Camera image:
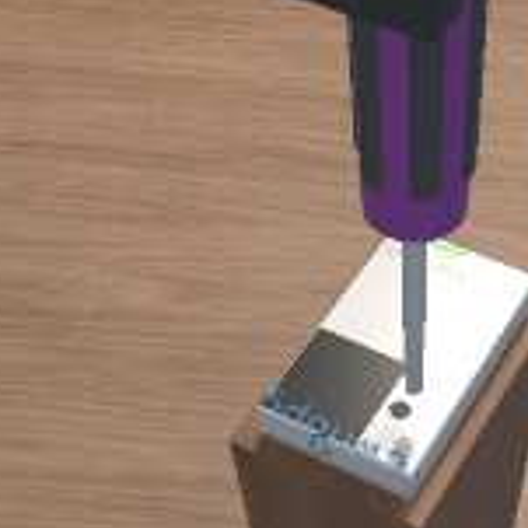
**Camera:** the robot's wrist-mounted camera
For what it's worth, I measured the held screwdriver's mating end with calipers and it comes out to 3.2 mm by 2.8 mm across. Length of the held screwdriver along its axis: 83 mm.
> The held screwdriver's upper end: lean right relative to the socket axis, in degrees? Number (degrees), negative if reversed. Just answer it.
-1
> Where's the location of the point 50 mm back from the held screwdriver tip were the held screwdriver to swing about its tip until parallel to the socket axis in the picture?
(422, 111)
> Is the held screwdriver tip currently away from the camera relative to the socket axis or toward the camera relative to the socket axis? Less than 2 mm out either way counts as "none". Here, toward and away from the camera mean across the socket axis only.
none
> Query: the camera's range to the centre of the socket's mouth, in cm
16.6 cm
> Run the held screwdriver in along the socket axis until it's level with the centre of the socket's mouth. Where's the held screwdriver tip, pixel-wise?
(413, 415)
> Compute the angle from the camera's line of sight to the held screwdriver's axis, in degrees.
38 deg
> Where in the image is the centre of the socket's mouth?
(399, 410)
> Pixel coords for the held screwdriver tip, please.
(413, 388)
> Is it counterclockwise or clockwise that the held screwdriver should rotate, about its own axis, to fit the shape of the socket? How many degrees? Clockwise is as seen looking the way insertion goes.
Unclear from this view: somewhere between 44 deg clockwise and 6 deg counterclockwise. A closer look or another angle would help.
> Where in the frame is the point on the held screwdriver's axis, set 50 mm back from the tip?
(415, 113)
